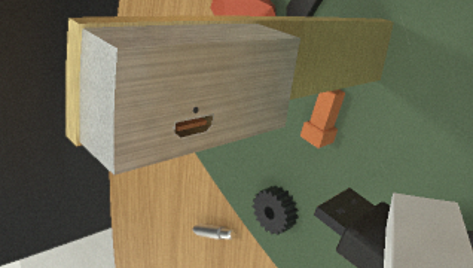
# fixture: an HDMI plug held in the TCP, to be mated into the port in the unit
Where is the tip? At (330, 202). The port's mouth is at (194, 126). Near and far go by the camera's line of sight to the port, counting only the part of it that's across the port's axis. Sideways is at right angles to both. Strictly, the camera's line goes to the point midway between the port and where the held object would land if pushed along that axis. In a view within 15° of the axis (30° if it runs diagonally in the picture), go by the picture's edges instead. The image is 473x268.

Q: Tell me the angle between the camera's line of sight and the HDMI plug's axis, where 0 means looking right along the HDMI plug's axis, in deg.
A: 72°
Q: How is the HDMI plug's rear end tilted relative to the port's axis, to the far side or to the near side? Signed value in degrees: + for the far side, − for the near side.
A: 8
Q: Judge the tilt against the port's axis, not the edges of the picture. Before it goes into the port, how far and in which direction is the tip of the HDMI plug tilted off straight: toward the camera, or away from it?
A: 8° toward the camera
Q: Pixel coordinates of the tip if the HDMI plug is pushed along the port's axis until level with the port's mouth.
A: (195, 128)
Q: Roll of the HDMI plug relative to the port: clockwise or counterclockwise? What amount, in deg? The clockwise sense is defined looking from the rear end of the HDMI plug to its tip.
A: counterclockwise, 1°
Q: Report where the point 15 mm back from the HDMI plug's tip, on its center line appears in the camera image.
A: (380, 239)
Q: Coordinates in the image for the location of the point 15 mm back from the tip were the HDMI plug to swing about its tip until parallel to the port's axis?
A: (383, 229)
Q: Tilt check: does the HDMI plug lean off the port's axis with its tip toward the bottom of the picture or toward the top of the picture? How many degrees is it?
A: up, 10°
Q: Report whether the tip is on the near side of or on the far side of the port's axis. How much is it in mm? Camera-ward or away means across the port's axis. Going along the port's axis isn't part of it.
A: far side, 1 mm
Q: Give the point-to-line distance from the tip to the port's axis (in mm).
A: 1 mm
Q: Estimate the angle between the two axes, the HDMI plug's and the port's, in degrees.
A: 12°
